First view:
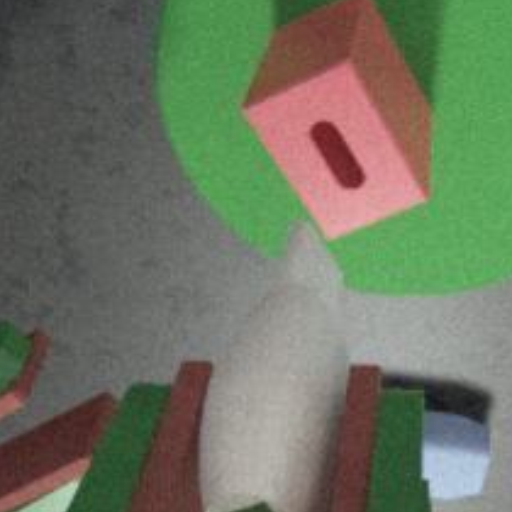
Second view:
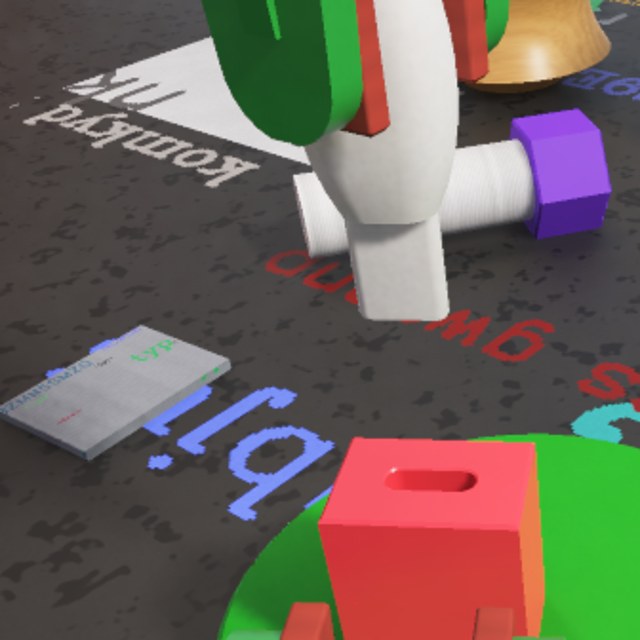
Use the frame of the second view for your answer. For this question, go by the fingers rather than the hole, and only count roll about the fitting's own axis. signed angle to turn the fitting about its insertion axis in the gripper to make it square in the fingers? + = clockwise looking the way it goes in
+27°

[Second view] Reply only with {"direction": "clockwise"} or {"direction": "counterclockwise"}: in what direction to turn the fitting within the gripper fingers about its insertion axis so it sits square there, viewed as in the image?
{"direction": "clockwise"}

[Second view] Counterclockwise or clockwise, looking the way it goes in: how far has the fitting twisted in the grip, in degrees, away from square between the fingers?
counterclockwise, 27 degrees
